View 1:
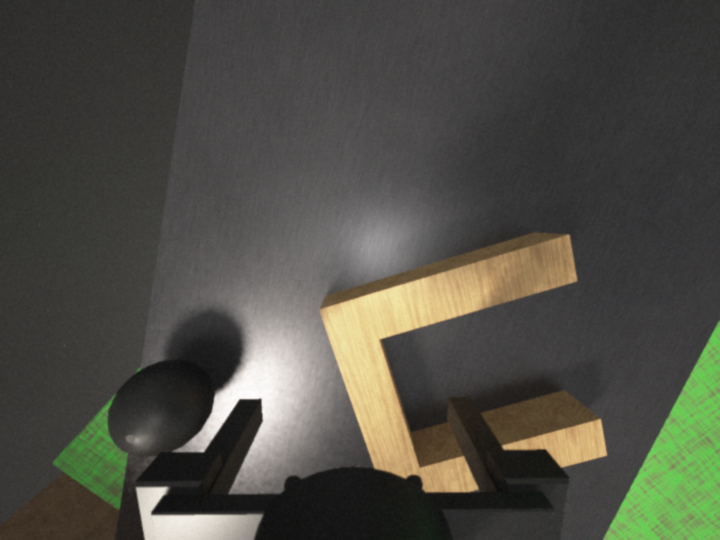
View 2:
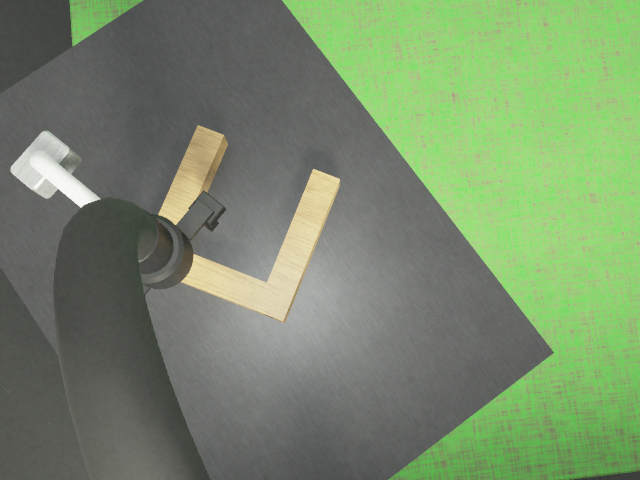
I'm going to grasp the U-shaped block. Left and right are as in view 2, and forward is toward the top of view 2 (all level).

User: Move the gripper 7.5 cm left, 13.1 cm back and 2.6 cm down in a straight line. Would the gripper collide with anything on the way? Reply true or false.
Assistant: true
